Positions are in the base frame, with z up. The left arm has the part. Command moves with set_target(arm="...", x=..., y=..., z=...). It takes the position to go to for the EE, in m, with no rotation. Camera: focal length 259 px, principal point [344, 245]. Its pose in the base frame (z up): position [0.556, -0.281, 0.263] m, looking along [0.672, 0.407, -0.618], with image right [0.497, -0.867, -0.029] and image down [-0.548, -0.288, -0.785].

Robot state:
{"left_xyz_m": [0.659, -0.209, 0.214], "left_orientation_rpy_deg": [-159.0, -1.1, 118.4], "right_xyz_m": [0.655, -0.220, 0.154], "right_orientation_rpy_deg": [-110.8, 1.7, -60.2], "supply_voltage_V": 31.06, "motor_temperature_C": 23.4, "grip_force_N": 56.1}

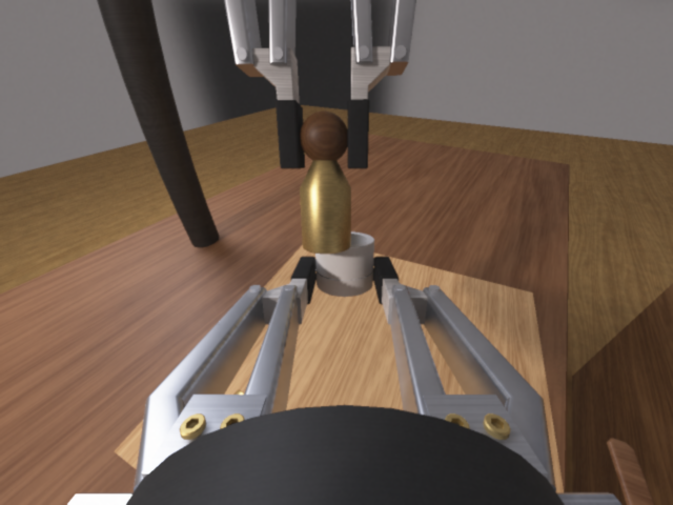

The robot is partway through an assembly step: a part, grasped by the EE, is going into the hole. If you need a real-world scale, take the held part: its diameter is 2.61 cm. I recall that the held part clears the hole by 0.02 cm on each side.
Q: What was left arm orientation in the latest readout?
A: [-159.0, -1.1, 118.4]
